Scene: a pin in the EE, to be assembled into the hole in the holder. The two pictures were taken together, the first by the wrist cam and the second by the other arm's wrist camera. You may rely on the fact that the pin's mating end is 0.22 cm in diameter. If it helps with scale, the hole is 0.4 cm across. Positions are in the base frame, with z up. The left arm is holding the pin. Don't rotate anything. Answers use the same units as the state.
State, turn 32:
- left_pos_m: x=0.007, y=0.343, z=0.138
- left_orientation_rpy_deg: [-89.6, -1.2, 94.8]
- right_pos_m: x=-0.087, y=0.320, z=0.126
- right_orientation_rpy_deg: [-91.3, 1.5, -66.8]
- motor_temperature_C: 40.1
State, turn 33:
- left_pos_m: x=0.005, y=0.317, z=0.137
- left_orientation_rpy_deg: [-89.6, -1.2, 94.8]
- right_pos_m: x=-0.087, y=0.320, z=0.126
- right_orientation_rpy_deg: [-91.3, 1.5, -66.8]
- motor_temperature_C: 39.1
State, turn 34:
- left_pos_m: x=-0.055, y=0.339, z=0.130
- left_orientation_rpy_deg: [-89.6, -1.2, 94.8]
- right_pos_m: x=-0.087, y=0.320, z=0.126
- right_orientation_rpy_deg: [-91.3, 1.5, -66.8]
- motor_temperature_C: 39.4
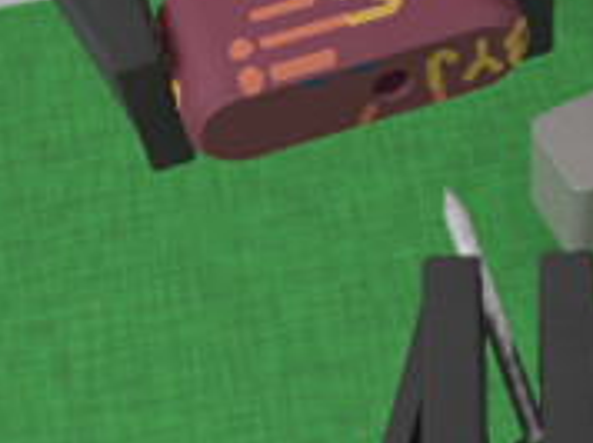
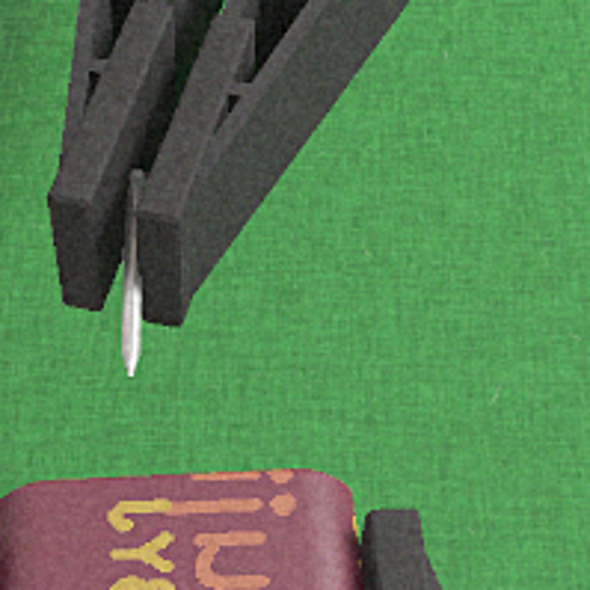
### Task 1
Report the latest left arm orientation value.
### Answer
[-89.6, -1.2, 94.8]
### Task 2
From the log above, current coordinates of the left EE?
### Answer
x=-0.055, y=0.339, z=0.130
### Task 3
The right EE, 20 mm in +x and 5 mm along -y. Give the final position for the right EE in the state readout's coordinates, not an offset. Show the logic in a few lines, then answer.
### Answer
Now at x=-0.087, y=0.320, z=0.126
Move by x=0.020, y=-0.005, z=0.000
x: -0.087 + 0.020 = -0.067
y: 0.320 - 0.005 = 0.315
z: 0.126 + 0.000 = 0.126
=> x=-0.067, y=0.315, z=0.126
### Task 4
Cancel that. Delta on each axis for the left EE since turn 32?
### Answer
x=-0.062, y=-0.004, z=-0.008
